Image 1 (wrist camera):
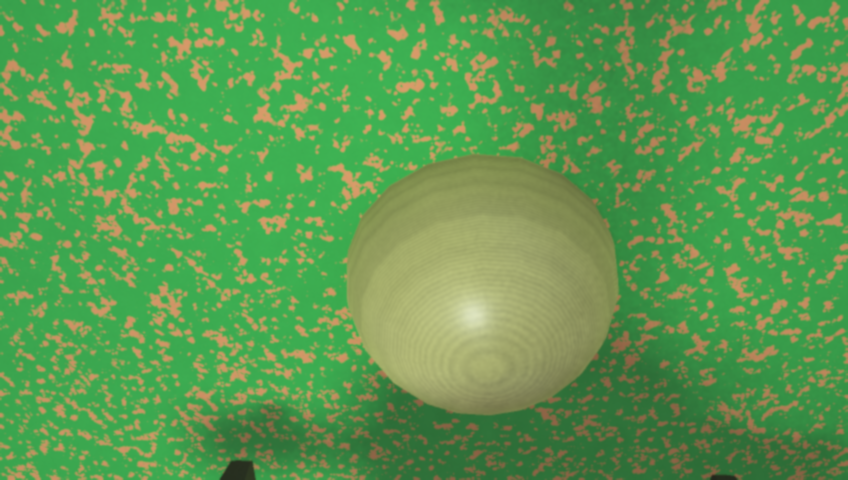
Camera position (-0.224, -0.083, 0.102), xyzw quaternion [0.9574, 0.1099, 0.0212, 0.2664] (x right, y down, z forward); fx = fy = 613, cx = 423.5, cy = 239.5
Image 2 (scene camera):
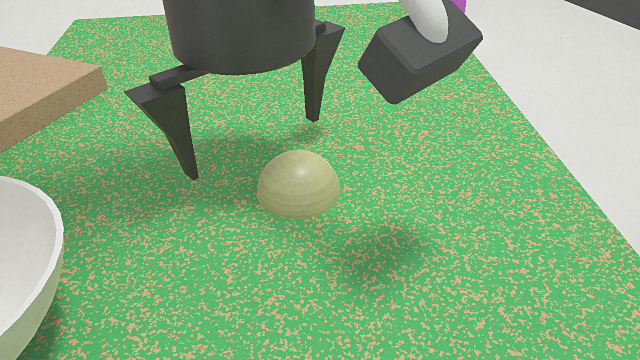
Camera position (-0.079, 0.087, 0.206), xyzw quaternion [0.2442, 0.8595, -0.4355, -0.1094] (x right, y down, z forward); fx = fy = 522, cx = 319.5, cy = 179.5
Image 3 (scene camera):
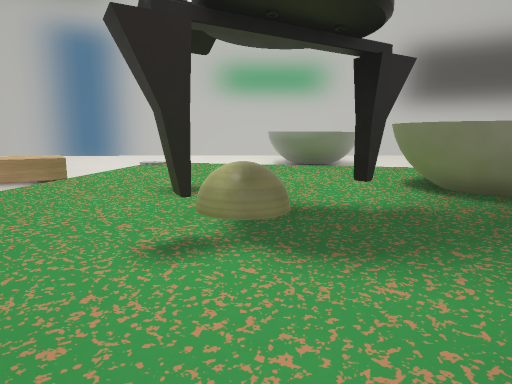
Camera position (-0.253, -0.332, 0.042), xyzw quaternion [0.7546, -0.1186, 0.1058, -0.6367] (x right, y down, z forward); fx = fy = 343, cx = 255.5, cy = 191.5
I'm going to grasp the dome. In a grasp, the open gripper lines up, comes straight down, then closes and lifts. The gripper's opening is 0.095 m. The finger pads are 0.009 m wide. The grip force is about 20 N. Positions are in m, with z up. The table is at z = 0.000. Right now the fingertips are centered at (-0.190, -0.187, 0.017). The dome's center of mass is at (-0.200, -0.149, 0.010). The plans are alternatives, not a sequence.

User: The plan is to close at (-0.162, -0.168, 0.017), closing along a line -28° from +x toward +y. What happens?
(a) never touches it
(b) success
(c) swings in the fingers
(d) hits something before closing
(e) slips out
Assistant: d

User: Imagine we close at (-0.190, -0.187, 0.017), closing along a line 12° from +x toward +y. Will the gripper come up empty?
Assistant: Yes

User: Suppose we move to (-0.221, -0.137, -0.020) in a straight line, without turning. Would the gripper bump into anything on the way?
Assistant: Yes
